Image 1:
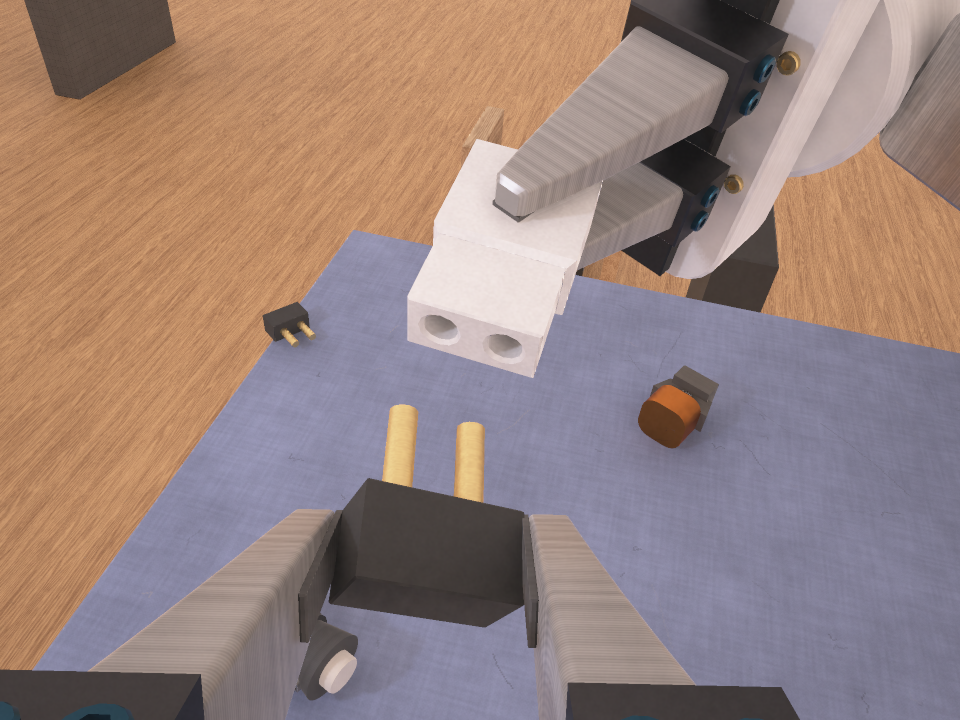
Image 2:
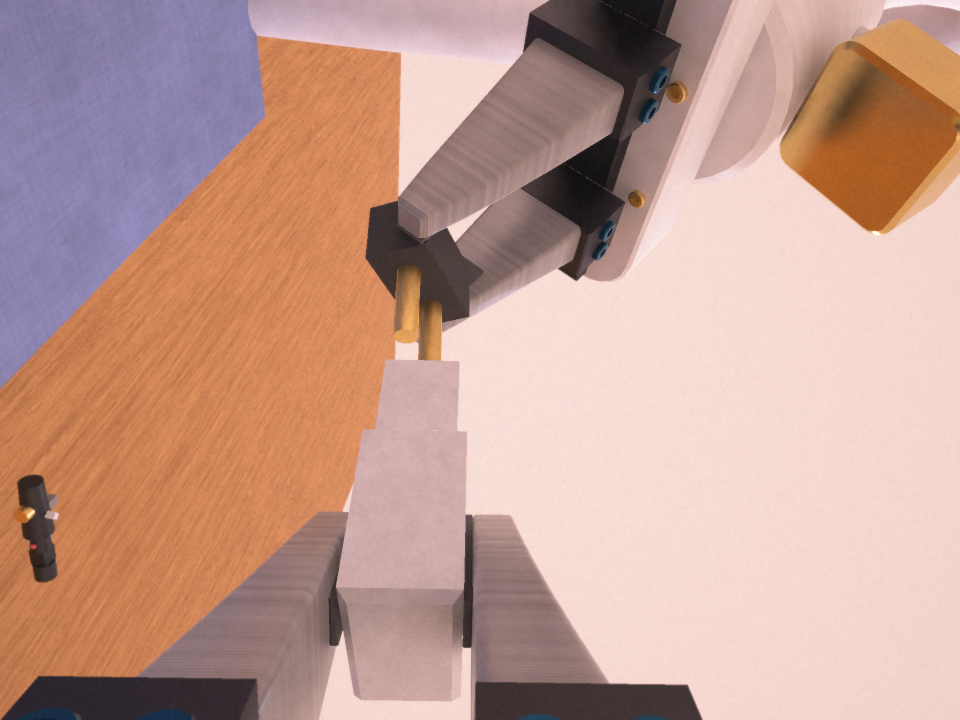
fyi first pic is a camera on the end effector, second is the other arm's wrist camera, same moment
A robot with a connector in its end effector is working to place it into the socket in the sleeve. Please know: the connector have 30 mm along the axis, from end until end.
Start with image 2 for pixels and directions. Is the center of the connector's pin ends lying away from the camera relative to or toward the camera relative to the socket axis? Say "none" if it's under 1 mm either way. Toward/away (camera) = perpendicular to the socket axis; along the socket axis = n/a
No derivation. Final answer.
none
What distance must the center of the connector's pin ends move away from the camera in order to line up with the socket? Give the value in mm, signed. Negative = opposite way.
-1
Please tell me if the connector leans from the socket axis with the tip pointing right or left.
right
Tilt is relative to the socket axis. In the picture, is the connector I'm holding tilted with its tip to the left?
No
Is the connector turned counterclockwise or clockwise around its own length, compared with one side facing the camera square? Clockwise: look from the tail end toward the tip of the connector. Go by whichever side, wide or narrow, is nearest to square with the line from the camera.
clockwise
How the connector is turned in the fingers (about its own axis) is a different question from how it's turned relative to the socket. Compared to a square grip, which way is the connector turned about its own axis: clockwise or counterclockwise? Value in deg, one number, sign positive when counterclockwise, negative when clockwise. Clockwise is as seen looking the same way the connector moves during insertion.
-24.5
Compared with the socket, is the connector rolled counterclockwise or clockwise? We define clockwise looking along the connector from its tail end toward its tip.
clockwise
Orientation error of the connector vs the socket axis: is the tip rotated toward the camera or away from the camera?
away
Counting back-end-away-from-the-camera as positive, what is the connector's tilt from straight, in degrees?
-15.9 degrees
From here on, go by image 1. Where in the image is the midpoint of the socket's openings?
(471, 339)
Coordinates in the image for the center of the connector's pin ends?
(437, 420)
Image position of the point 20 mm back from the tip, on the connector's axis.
(430, 535)
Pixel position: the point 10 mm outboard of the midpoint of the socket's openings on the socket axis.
(453, 383)
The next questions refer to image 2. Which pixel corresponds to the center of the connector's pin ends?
(418, 353)
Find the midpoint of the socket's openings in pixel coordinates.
(424, 410)
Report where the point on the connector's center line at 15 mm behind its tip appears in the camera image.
(420, 293)
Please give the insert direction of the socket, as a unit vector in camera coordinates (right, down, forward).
[0.00, 0.64, -0.77]
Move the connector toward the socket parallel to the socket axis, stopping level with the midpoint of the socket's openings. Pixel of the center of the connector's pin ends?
(411, 412)
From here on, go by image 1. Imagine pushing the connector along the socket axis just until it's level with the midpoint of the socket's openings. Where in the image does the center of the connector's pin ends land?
(468, 346)
